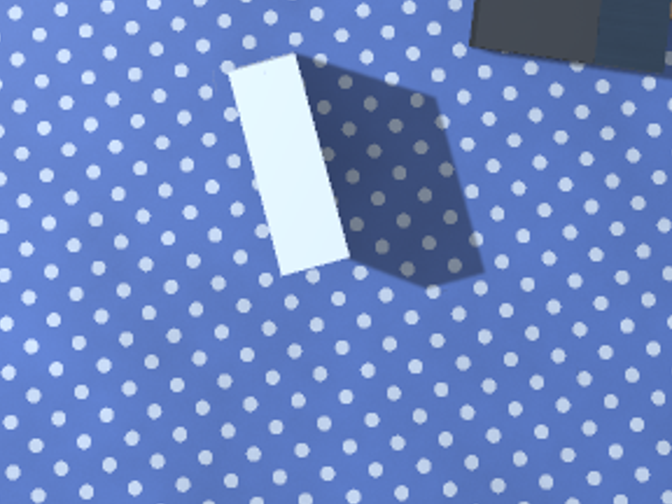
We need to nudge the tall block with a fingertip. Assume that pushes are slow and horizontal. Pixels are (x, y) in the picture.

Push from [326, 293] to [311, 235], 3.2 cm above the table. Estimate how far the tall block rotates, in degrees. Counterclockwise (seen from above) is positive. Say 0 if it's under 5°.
0
